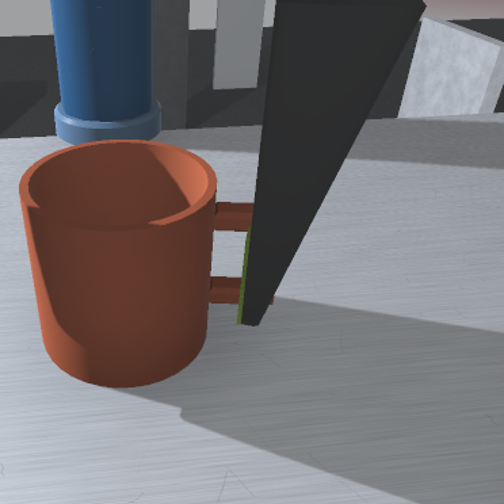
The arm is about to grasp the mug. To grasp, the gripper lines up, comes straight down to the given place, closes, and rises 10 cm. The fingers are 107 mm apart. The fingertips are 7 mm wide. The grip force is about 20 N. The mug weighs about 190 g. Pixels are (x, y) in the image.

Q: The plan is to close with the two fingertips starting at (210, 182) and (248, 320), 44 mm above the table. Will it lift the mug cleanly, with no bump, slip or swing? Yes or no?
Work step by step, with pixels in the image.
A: Way in: clear.
The fingers overlap it by 22 mm from their tips.
Width at the pads: 11 mm
Once gripped, the pads press on it head-on.
Weight: about 190 g
Center of mass: (136, 269), 40 mm horizontally from the middle of where it's gripped
The pads can hold that.
Answer: Yes
